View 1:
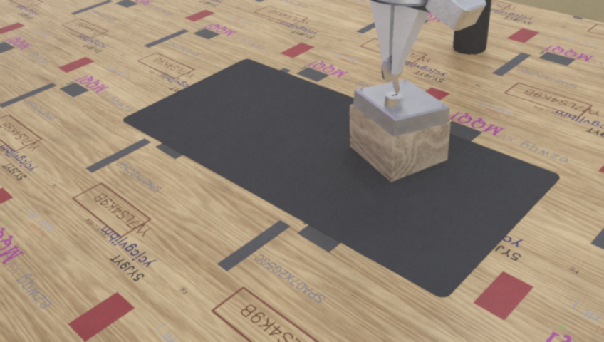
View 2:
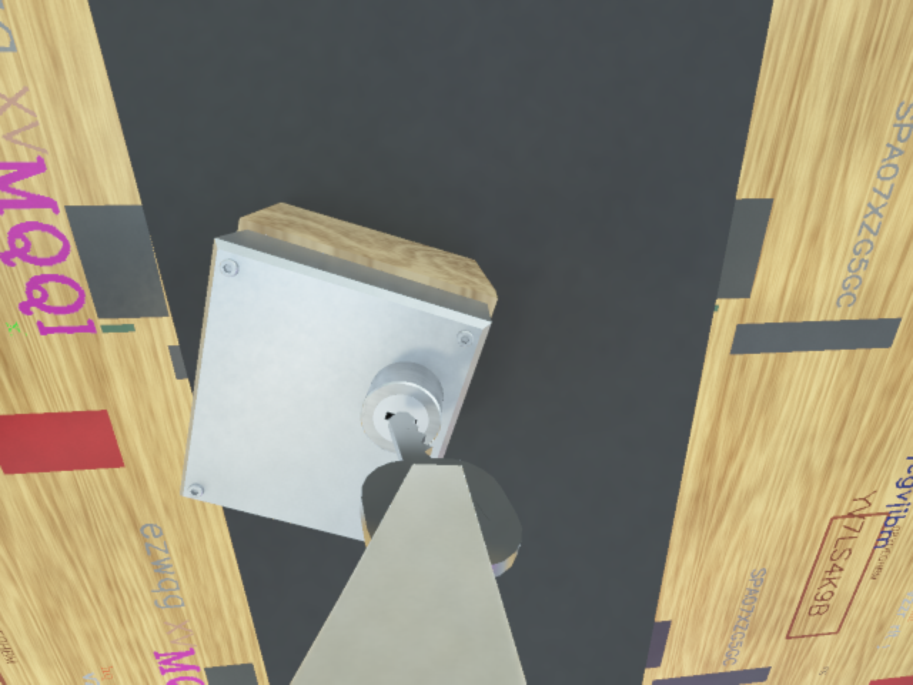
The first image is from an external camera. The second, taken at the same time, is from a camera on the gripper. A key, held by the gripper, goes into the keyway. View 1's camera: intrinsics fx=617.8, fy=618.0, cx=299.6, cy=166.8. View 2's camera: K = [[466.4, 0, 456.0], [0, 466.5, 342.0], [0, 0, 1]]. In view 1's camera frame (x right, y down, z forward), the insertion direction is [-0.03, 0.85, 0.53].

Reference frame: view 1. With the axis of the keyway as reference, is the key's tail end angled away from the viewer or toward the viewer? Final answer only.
Toward

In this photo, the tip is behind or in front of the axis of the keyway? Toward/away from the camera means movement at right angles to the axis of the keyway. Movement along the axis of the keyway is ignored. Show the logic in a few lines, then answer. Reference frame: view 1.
View 1: tip at (397, 93), keyway at (394, 95)
View 2: tip at (401, 415), keyway at (400, 419)
Let g be the gap along the axis, d the offset away from view 1's camera, and s the offset to the right in view 1
s ≈ 2.1 mm
In view 1 it looks 2.4 mm out along the axis: 0.91 g + 0.42 d = 2.4
In view 2 it looks 0.0 mm across the axis (right is positive): -0.67 d - 0.74 s = 0.0
Solving: g = 3.7 mm, d = -2.3 mm
So: In front

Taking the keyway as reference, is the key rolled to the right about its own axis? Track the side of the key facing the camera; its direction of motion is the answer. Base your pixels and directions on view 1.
Yes

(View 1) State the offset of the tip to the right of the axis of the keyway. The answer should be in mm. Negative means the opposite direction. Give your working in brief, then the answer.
Tip at (397, 93), keyway at (394, 95)
Gap along the axis ≈ 3.7 mm
Pushed straight in, it lands at (396, 96)
Its miss has a component of 2.1 px to the right
Scale that way ≈ 0.96 px/mm
Offset = 2.1 / 0.96 = 2.2 mm
So: 2.2

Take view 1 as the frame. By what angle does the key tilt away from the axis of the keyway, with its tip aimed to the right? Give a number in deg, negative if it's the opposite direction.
15

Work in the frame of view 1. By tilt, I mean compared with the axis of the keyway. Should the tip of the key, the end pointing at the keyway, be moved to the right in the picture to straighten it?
No

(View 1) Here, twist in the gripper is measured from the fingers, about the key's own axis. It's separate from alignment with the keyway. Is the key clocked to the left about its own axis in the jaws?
Yes
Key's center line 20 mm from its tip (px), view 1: (394, 77)
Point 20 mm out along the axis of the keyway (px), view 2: (389, 468)
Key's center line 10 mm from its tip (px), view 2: (411, 440)
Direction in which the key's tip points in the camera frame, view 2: [-0.31, -0.41, 0.86]
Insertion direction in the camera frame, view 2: [0.00, -0.34, 0.94]
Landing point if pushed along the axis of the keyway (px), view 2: (403, 408)

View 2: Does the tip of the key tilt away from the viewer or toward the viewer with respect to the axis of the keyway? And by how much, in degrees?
1 degree toward
